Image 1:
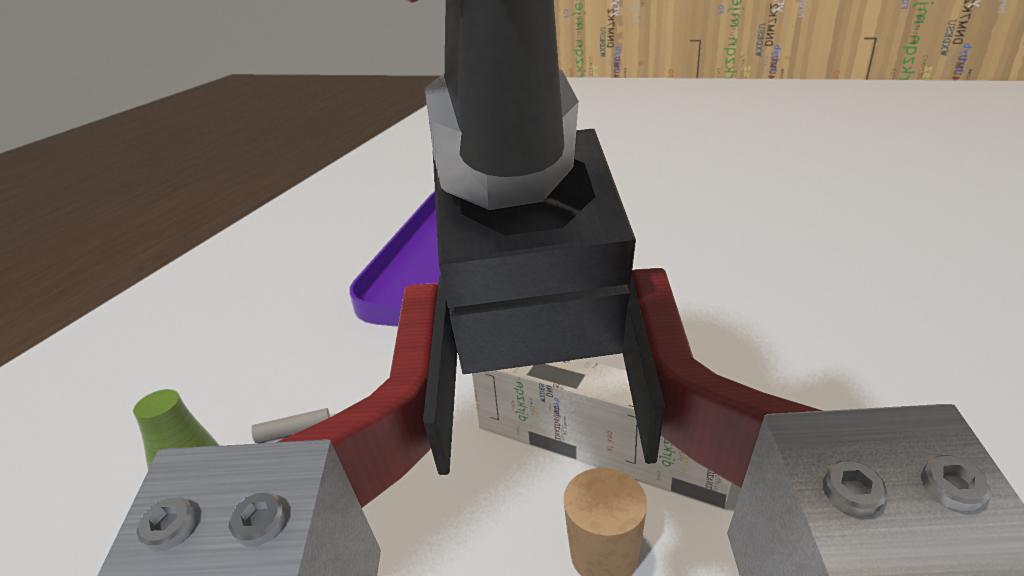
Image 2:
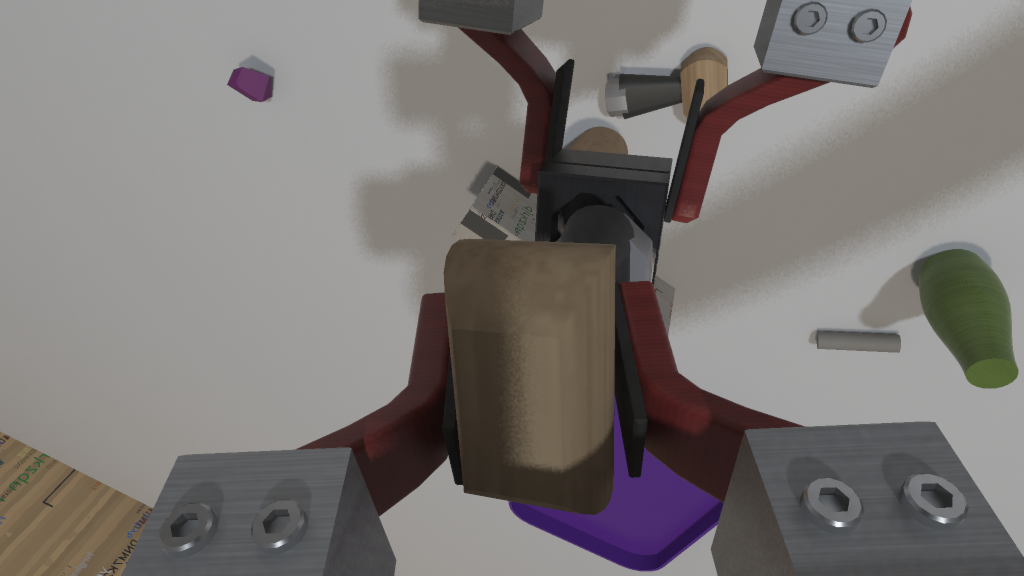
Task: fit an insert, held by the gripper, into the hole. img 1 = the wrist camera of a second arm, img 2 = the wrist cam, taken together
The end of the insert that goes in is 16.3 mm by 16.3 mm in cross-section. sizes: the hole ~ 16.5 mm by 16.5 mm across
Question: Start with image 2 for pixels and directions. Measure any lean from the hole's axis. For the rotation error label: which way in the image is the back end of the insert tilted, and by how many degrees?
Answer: Left, 3°

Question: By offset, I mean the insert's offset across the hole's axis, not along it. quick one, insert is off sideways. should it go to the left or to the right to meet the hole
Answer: to the left

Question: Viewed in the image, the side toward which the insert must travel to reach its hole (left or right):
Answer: Left

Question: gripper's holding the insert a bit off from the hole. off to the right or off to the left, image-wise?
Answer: to the right

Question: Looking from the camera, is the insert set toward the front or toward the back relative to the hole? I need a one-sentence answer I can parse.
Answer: It is set toward the back.
